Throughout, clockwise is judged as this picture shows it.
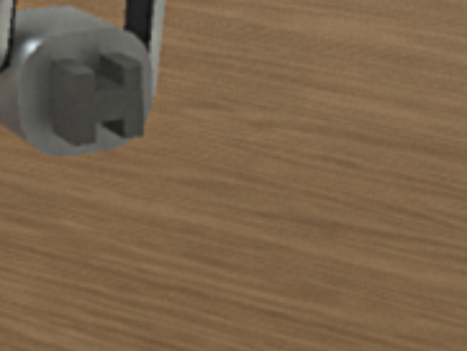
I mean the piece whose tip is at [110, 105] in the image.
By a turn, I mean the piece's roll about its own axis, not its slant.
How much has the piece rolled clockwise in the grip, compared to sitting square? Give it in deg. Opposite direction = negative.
-21.2
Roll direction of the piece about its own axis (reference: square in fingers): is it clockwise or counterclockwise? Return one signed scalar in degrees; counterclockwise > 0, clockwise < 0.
21.2
